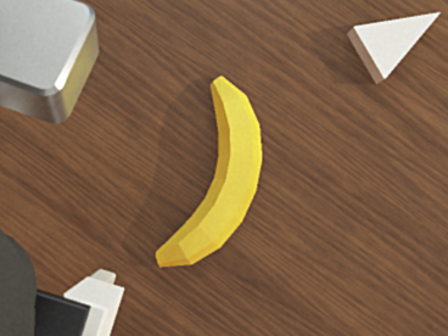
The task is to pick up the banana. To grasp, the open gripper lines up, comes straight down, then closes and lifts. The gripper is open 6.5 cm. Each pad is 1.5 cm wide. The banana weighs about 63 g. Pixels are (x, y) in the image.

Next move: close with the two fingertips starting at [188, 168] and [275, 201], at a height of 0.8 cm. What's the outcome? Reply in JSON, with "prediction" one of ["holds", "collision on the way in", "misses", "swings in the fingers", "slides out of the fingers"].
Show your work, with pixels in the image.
Way in: clear.
The fingers overlap it by 1.8 cm from their tips.
Width at the pads: 3.0 cm
Once gripped, the pads press on it about 5° from head-on.
Weight: about 63 g
Center of mass: [223, 180], 0.8 cm horizontally from the middle of where it's gripped
The pads can hold that.
Answer: {"prediction": "holds"}
